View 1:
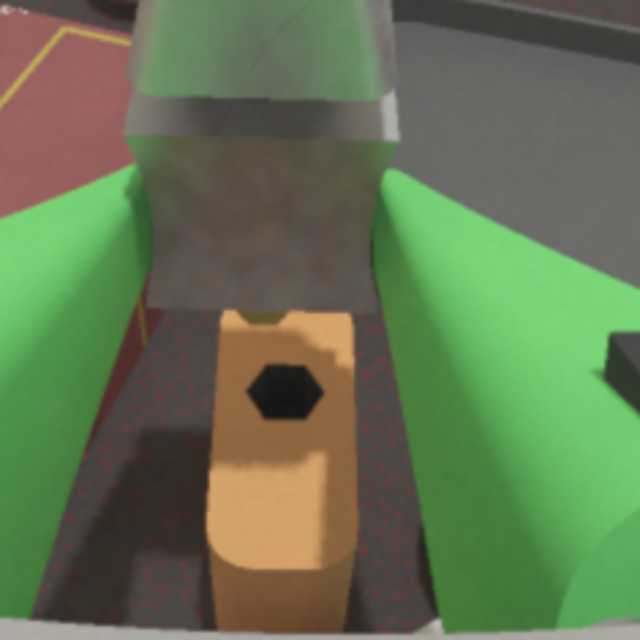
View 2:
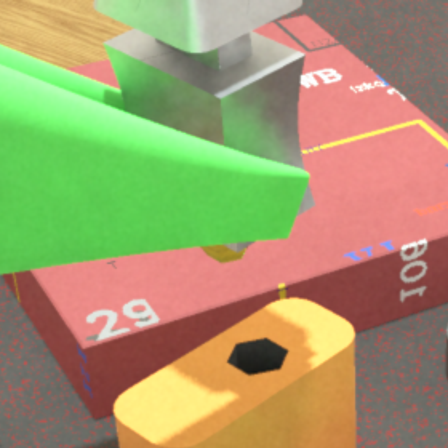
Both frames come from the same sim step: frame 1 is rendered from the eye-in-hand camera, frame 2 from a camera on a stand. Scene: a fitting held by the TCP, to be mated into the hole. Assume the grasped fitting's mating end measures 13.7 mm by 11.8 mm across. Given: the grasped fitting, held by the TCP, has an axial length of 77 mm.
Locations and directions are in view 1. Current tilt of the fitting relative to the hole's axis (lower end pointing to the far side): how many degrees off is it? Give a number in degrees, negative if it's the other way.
2
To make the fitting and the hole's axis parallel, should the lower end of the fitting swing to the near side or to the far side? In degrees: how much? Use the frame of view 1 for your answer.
near side, 2°
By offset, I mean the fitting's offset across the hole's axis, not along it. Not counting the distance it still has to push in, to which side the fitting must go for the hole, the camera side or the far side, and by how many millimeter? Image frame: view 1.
To the far side, 3 mm.
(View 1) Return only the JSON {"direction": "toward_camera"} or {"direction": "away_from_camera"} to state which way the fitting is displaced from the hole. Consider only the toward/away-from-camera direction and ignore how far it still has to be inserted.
{"direction": "toward_camera"}
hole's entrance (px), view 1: (285, 392)
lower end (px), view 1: (263, 306)
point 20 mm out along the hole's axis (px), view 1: (286, 322)
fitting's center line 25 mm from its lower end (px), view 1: (263, 197)
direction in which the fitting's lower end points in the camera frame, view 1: [-0.02, 0.72, 0.69]
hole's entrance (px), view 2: (257, 356)
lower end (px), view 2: (227, 251)
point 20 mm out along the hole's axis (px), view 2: (252, 283)
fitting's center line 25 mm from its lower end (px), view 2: (215, 149)
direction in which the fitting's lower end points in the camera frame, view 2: [-0.01, 0.75, 0.66]
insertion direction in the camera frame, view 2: [-0.03, 0.77, 0.63]
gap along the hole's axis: 2.8 cm
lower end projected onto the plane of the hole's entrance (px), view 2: (236, 356)
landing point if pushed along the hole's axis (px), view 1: (264, 406)
